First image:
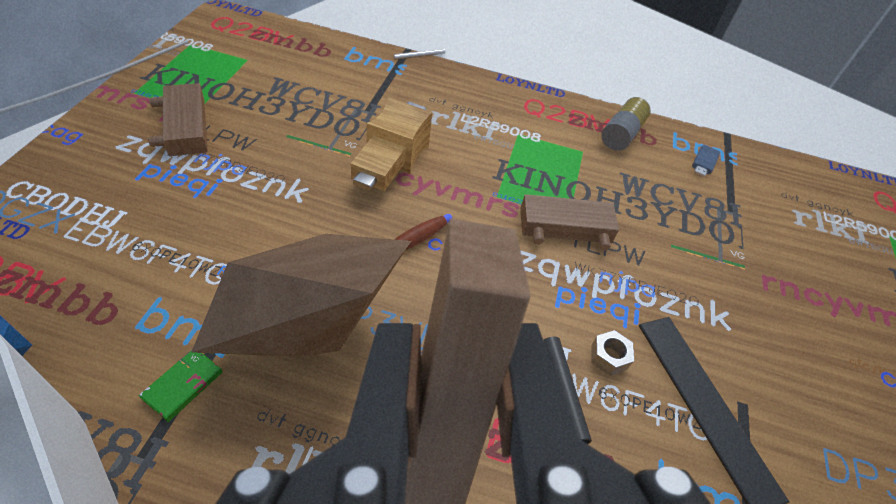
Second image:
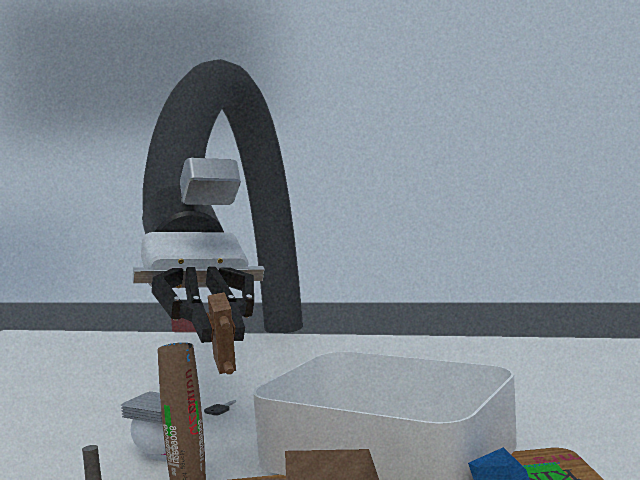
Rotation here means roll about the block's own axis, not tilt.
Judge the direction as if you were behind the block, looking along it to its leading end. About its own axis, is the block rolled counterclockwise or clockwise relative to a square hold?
clockwise

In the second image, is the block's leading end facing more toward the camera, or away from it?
toward
